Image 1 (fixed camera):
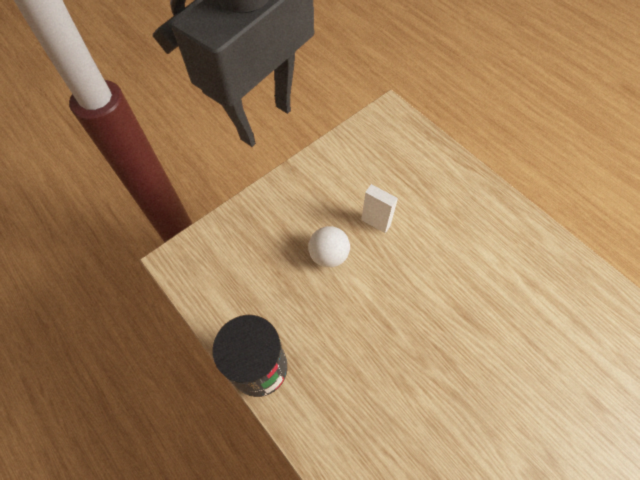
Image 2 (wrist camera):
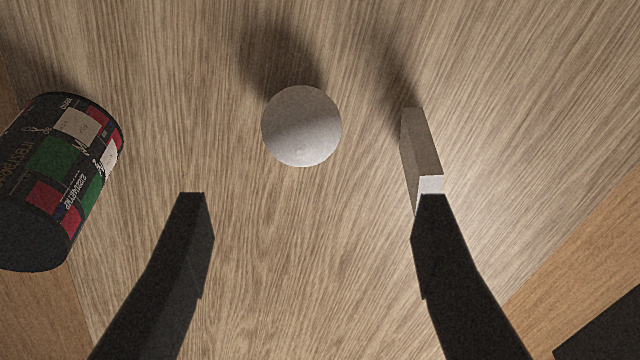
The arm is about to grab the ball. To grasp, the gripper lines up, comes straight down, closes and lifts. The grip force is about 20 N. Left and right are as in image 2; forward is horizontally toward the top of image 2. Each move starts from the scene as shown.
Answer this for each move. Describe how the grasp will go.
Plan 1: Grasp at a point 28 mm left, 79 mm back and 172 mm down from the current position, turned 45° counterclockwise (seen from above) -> It slips out as the fingers close.
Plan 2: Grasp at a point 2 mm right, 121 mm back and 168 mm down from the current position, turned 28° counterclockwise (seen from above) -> It slips out as the fingers close.
